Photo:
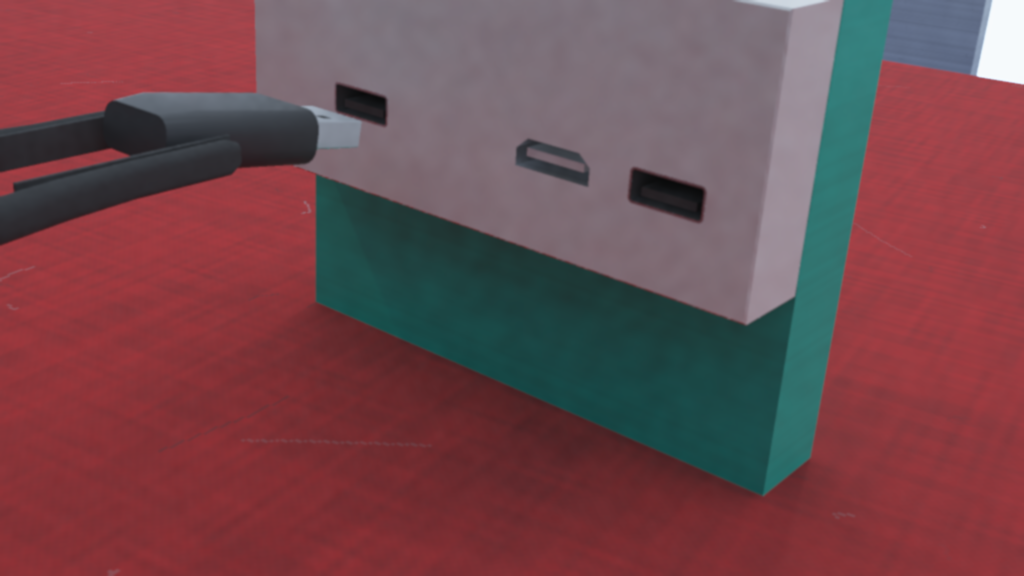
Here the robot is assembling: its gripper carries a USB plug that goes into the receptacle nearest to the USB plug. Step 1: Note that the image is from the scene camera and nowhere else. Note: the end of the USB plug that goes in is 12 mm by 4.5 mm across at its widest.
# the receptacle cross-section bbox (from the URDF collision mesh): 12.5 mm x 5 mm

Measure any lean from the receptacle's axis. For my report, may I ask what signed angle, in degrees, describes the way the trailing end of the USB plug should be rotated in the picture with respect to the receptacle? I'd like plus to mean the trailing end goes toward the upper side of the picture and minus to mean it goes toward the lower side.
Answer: -8°
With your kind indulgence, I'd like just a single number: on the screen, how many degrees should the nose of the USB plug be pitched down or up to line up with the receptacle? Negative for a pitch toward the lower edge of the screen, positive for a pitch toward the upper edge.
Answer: +8°
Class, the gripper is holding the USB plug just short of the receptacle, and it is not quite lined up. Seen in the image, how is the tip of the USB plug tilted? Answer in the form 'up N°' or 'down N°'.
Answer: down 8°
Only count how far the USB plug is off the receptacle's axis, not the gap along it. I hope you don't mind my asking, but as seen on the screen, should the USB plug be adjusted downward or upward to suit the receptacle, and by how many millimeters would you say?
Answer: Upward, 2.7 mm
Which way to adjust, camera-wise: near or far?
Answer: Far.
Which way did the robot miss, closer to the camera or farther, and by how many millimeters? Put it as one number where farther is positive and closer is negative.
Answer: -3.7 mm
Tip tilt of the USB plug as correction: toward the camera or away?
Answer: As correction, the tip should be tilted 4° toward the camera.
